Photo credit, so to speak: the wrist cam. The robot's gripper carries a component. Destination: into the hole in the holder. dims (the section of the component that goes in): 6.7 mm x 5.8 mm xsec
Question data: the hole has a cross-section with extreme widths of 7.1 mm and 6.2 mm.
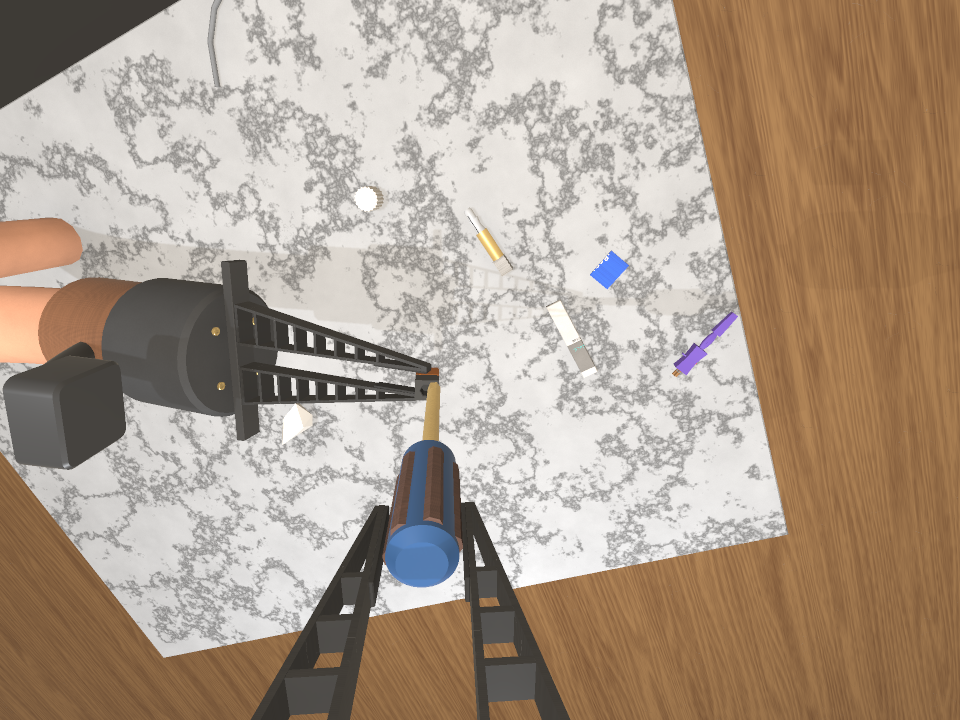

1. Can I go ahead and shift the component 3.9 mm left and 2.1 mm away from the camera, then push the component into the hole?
No. Roll the component 7° clockwise, as seen from its tail end. Then make that move, and push it straight in.
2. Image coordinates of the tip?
[434, 387]
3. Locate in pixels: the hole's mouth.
[426, 390]
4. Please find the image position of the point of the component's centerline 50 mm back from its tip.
[431, 426]
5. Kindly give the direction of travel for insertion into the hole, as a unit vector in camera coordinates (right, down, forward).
[-0.09, -0.29, 0.95]
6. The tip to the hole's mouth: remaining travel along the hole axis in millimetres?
0.2 mm
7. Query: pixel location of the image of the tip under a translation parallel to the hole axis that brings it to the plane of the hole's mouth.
[434, 387]
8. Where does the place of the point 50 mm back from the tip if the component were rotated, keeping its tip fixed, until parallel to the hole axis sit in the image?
[434, 426]
